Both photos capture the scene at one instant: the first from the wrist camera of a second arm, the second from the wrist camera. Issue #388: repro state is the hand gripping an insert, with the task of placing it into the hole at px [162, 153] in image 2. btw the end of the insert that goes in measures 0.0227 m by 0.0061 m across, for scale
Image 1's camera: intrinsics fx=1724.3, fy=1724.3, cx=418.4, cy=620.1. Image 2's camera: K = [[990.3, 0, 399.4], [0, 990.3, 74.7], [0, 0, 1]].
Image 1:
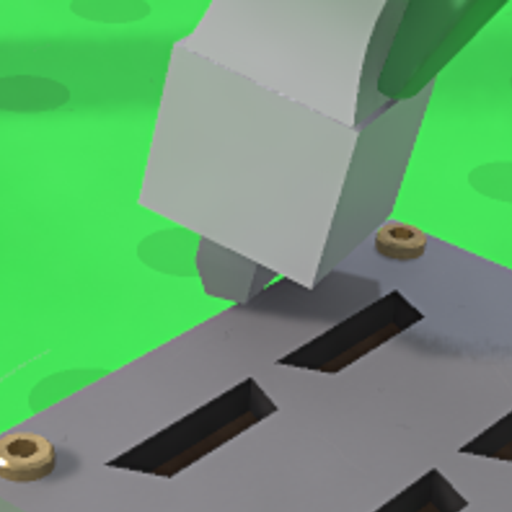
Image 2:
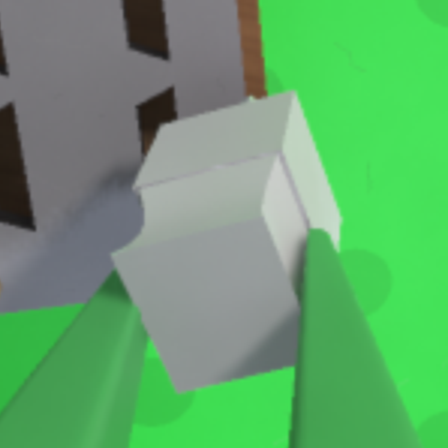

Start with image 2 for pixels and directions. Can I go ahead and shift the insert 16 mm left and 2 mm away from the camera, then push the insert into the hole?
Not yet. Tilt the insert's tail end 9° right and 7° toward the camera, pivoting on its tip. Turn it 14° clockwise, as seen from its tail end. Then make that move, and guide it straight in.
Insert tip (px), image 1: [251, 277]
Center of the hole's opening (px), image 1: [359, 334]
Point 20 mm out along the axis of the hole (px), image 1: [372, 173]
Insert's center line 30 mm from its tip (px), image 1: [316, 41]
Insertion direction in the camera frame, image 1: [-0.09, 0.76, 0.64]
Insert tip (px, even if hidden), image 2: [260, 144]
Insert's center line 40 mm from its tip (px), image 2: [223, 290]
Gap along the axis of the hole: 1 mm
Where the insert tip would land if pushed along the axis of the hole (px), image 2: [260, 142]
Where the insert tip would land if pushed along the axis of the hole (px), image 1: [250, 284]
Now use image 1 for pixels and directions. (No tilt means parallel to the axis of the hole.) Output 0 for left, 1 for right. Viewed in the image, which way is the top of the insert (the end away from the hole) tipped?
1
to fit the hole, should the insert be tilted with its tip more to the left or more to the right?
right
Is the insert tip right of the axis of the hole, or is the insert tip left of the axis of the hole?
Left
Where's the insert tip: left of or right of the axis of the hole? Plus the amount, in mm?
Left, 13 mm
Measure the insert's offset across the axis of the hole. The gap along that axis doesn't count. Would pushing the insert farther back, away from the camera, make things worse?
Yes
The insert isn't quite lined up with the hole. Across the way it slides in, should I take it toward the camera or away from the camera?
toward
